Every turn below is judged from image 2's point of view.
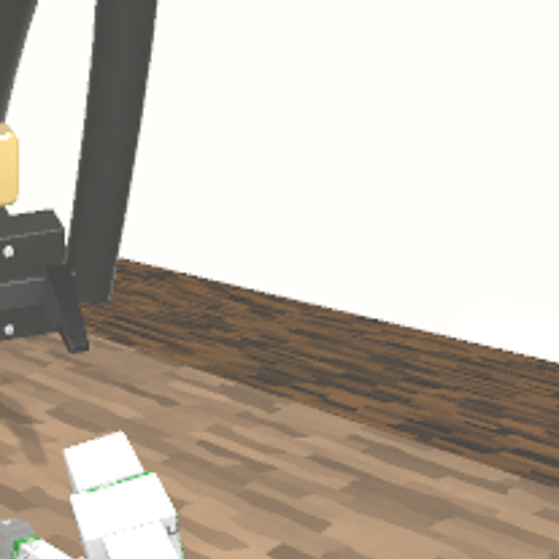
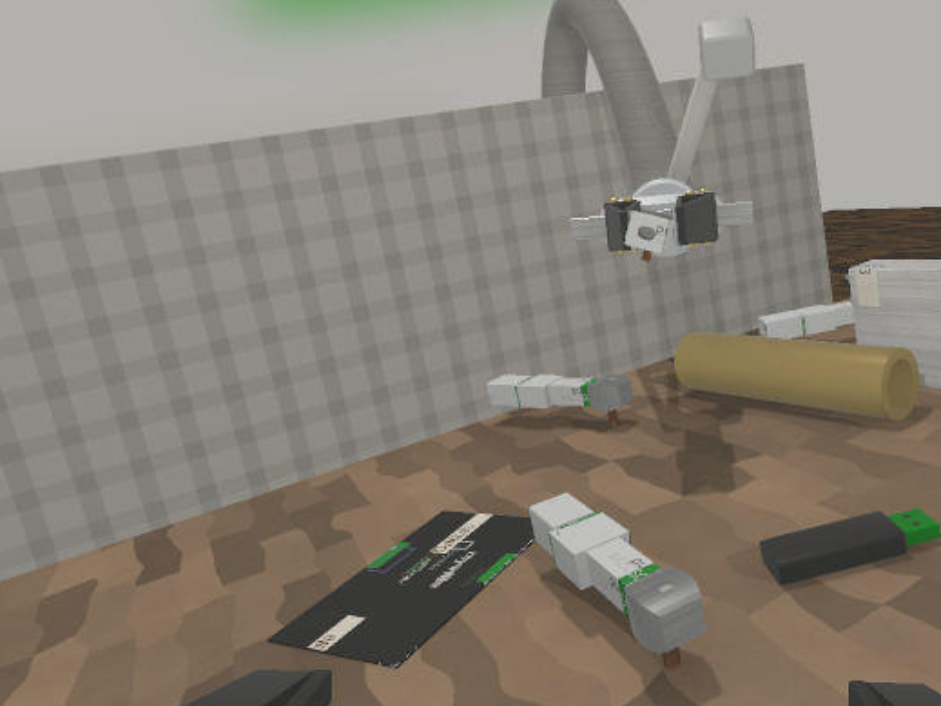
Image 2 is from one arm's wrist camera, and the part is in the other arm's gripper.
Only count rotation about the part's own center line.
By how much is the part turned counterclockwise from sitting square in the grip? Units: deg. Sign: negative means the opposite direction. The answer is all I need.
-20
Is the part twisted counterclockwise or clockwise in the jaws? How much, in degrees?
Clockwise, 20°
